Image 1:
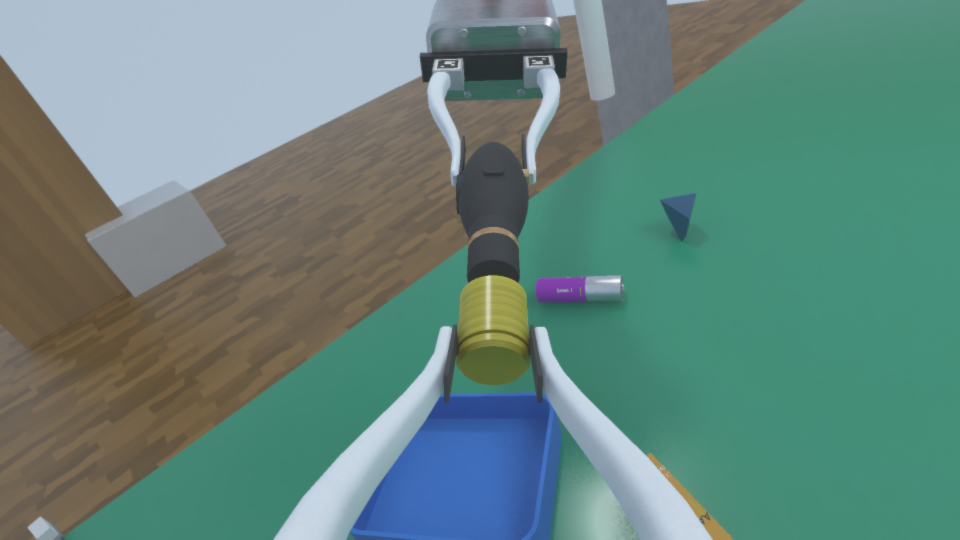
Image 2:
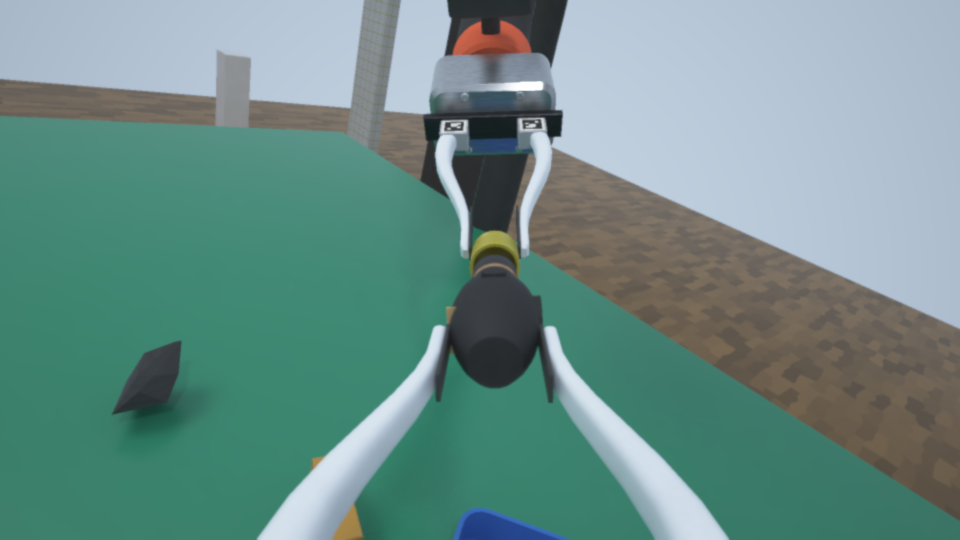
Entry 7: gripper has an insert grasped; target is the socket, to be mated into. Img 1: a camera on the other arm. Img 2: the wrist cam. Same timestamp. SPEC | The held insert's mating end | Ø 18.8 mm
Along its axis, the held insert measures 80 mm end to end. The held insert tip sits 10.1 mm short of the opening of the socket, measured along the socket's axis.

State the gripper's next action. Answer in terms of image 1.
It's lined up and straight, so guide it straight in.
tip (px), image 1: [493, 278]
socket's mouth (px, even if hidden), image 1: [493, 299]
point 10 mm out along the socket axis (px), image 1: [493, 278]
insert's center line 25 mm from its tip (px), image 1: [493, 232]
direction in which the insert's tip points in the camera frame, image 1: [-0.01, 0.69, -0.72]
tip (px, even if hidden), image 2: [494, 275]
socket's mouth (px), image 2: [494, 268]
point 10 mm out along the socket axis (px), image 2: [494, 275]
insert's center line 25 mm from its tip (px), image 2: [494, 295]
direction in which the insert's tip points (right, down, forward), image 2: [0.02, -0.28, 0.96]
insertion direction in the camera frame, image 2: [0.02, -0.29, 0.96]
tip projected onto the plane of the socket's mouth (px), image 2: [494, 269]
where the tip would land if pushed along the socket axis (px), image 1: [493, 299]
